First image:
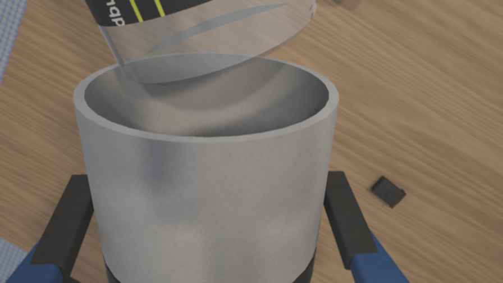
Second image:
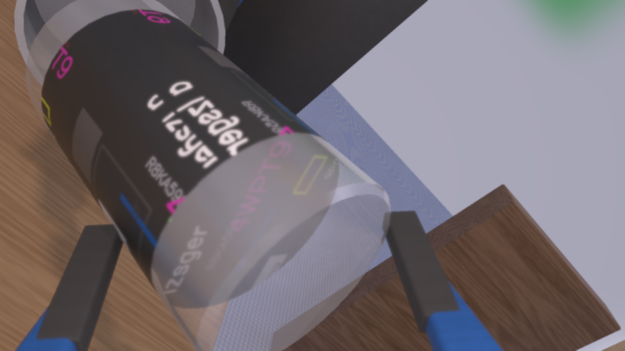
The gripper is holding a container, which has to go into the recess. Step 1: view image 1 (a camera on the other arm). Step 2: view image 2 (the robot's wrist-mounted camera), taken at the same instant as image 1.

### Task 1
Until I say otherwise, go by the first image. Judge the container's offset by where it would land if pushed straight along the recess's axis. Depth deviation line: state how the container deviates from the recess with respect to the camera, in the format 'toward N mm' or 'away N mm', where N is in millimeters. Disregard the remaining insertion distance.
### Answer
away 9.9 mm

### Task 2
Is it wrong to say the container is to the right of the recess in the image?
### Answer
No

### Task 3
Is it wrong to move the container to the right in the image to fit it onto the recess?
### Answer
Yes

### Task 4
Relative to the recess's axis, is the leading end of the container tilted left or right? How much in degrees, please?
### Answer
19.1° right

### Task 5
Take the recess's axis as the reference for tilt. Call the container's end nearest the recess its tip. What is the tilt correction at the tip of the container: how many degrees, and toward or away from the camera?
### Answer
4.3° toward the camera

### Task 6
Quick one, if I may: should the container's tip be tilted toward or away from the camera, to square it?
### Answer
Toward
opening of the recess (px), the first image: [210, 84]
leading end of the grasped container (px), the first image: [219, 39]
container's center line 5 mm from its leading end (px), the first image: [213, 24]
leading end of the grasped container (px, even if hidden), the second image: [114, 70]
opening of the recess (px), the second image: [128, 39]
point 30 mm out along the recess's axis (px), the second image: [136, 72]
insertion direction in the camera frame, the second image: [-0.37, -0.59, 0.72]
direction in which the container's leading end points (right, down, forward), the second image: [-0.64, -0.58, 0.51]
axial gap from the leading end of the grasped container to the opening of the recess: 11.4 mm
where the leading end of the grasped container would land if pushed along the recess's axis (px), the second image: [112, 58]
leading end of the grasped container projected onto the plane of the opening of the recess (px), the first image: [219, 74]
